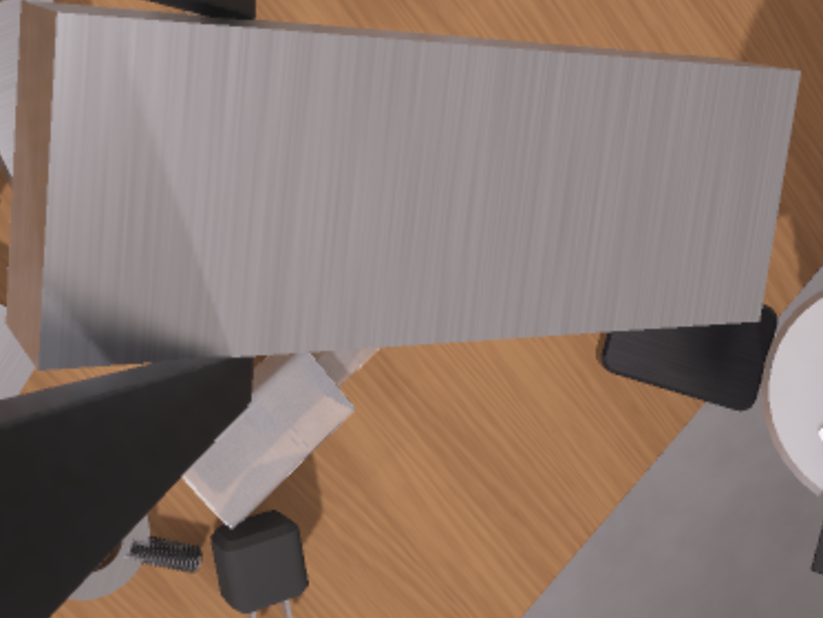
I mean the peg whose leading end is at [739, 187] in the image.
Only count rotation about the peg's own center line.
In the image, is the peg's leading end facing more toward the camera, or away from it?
Away
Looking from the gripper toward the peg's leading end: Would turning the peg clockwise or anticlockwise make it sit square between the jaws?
Anticlockwise
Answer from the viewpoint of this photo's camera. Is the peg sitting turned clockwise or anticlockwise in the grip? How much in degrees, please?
Clockwise, 11°
